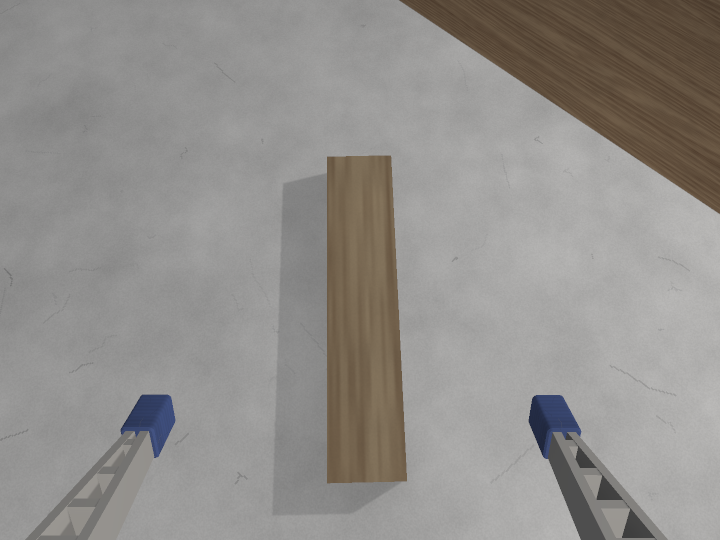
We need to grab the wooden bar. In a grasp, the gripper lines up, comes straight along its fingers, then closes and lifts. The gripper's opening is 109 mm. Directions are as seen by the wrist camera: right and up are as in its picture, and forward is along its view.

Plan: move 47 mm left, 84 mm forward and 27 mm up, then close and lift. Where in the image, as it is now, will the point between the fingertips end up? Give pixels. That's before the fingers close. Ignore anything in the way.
(253, 302)

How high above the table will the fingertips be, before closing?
6 mm

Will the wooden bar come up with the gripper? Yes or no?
No

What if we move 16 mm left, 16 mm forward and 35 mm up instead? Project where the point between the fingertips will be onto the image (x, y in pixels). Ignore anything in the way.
(303, 293)

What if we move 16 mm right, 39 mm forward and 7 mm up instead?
(394, 364)

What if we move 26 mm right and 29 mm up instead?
(436, 314)

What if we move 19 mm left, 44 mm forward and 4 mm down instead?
(305, 388)
